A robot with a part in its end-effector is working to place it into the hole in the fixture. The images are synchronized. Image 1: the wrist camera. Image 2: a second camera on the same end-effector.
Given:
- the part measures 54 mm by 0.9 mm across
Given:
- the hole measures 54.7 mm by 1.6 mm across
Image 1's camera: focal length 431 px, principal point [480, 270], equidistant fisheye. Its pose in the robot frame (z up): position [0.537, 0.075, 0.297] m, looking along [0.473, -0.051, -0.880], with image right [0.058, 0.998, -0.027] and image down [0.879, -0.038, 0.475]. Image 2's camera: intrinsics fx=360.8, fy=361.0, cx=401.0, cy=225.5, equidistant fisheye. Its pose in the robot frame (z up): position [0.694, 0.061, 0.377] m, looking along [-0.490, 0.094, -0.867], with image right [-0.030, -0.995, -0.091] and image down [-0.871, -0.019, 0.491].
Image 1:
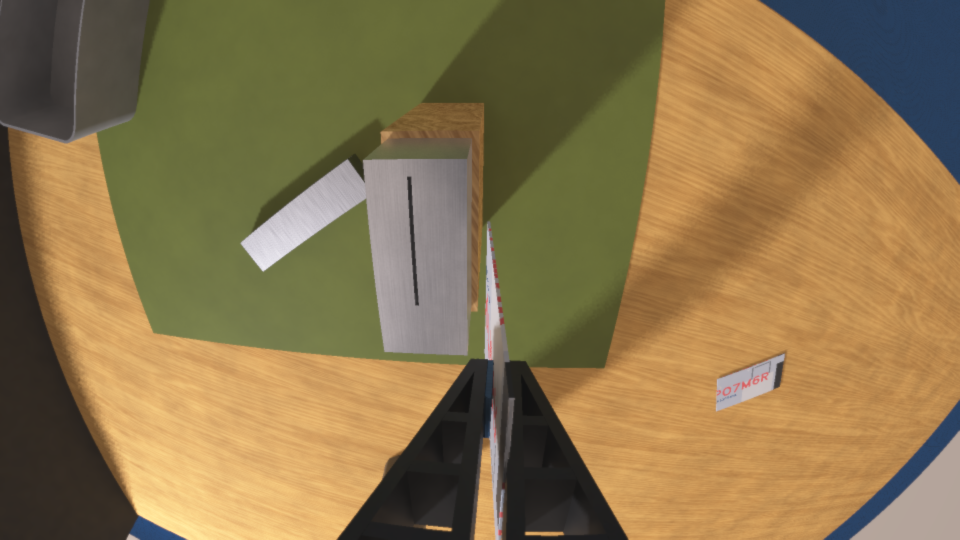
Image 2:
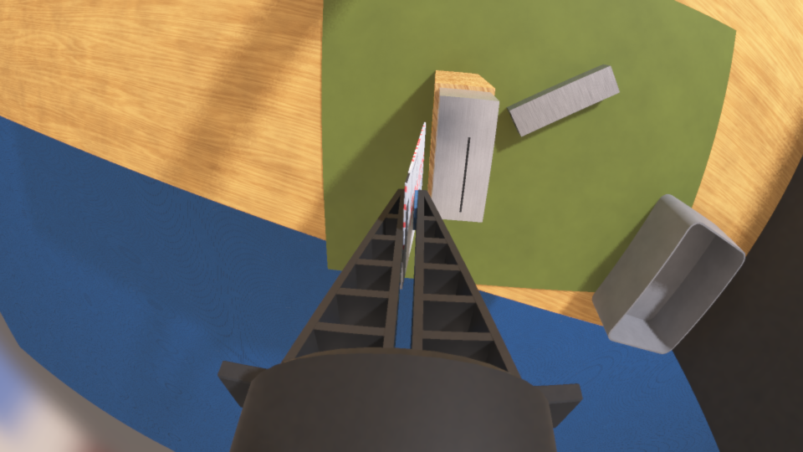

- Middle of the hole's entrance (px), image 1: [412, 245]
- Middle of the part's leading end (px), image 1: [487, 291]
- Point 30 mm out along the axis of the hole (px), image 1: [397, 285]
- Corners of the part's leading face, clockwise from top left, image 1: [487, 224], [489, 224], [487, 348], [484, 348]
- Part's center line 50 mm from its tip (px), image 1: [494, 381]
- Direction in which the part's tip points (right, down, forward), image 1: [-0.03, -0.43, 0.90]
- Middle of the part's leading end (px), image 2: [422, 163]
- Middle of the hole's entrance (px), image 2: [464, 176]
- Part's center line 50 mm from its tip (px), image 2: [413, 201]
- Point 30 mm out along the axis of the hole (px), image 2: [468, 194]
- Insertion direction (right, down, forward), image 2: [0.09, -0.49, 0.87]
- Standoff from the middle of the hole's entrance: 14 mm
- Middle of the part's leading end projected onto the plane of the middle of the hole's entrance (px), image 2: [423, 156]
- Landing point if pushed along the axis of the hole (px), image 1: [487, 273]

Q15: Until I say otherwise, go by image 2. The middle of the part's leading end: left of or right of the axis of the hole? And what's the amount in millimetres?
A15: Left, 27 mm

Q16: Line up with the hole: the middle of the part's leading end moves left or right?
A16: Right

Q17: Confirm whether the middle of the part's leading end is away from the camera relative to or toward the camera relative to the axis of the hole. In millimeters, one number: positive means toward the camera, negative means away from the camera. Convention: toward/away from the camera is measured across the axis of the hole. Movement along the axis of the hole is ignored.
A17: 15

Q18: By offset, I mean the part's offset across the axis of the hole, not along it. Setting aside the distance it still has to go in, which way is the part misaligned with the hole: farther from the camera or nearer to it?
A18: Nearer

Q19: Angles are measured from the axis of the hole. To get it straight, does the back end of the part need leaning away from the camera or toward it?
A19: Toward the camera

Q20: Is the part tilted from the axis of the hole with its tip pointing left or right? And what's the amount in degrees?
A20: Right, 3.3°

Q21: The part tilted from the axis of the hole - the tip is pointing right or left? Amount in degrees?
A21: Right, 3.3°

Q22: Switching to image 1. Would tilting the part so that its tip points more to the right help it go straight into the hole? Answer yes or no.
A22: yes

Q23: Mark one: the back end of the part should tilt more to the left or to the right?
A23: left

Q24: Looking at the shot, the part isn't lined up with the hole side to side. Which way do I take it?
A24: Left

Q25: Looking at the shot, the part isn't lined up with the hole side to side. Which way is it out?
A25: Right
